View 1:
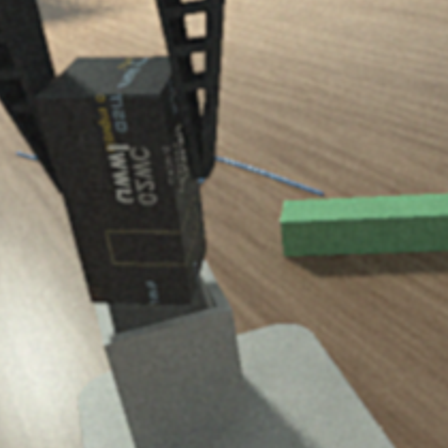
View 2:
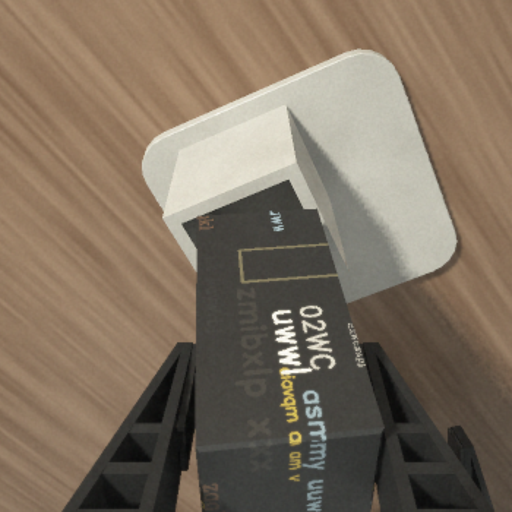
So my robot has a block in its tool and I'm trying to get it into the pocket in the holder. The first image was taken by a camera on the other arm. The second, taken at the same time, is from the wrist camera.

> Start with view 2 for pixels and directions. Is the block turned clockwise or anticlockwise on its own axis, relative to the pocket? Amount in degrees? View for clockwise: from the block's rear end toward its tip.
clockwise, 24°

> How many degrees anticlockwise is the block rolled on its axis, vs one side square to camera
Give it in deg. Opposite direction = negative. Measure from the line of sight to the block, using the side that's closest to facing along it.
-5

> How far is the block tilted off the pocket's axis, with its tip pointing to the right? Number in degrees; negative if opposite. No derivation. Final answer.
-4

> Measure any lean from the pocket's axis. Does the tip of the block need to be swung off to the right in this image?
Yes.

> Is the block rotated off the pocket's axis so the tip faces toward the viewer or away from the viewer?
toward

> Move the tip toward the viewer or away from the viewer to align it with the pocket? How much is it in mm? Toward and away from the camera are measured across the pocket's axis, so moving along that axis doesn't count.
away, 0.9 mm

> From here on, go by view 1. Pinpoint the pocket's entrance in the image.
[157, 294]

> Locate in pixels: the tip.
[152, 275]

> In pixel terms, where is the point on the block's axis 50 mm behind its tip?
[121, 109]

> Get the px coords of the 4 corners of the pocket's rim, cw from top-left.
[102, 284], [193, 260], [217, 306], [114, 335]

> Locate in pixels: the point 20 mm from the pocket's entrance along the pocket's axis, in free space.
[143, 235]

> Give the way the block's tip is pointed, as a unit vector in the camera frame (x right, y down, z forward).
[0.03, 0.79, 0.61]

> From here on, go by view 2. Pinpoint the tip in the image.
[258, 257]

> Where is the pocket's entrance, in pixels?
[259, 246]

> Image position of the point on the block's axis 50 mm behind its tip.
[283, 444]

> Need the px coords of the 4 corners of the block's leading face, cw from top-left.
[199, 216], [314, 209], [310, 294], [206, 302]

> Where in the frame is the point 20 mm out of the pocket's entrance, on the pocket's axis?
[261, 297]

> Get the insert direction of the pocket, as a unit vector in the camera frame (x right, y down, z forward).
[-0.05, -0.44, 0.90]

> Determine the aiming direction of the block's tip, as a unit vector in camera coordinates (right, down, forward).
[-0.12, -0.50, 0.86]

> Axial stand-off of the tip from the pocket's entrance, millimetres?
6.2 mm

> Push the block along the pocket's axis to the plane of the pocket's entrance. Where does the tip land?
[257, 243]

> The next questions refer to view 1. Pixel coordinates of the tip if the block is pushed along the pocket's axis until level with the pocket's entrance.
[156, 293]

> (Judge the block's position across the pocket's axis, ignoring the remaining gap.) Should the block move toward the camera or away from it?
toward

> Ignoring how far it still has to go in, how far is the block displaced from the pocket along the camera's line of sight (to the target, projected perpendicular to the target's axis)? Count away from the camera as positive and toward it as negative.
+1.0 mm

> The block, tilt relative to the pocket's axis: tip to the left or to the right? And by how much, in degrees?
left, 2°

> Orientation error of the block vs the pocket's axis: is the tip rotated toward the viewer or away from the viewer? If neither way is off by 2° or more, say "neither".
away

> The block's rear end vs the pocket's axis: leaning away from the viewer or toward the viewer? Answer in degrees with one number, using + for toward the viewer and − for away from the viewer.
5
